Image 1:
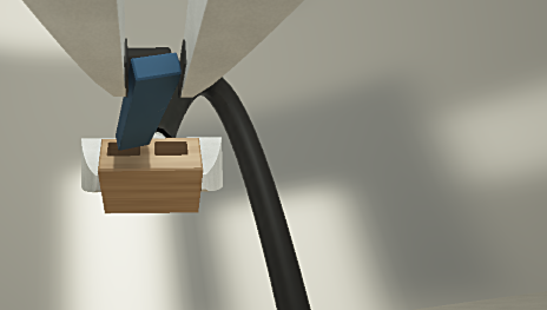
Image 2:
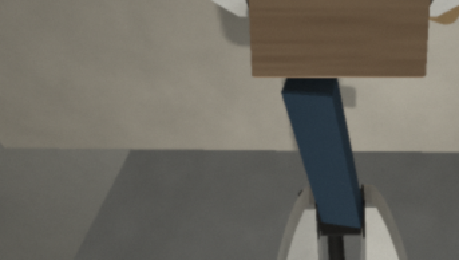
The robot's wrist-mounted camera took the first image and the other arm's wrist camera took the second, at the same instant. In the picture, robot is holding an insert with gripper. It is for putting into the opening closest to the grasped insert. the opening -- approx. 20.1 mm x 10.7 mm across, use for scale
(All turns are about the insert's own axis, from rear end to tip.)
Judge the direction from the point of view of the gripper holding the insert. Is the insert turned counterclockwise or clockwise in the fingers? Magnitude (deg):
counterclockwise, 14°

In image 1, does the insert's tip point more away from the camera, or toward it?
away
